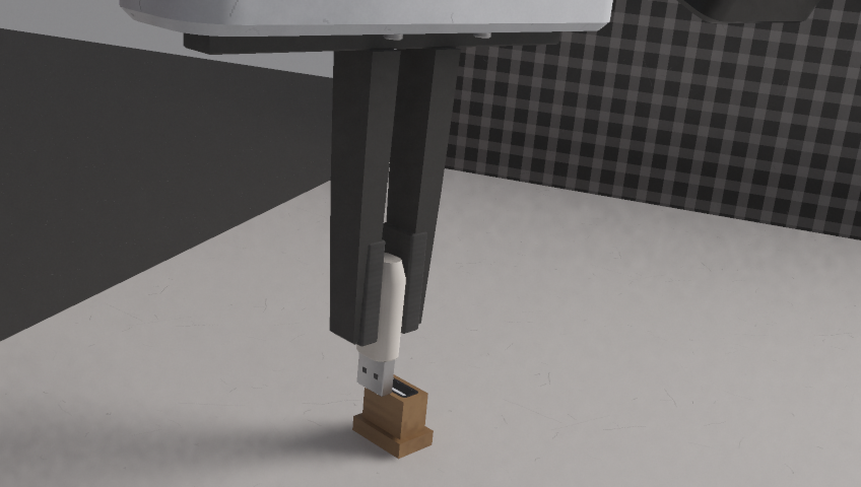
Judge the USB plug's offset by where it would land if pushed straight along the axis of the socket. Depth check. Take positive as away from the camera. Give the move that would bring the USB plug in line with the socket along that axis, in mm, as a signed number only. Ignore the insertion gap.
+2.5
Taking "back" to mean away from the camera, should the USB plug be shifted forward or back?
back
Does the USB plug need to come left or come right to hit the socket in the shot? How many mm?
Right, 6.9 mm
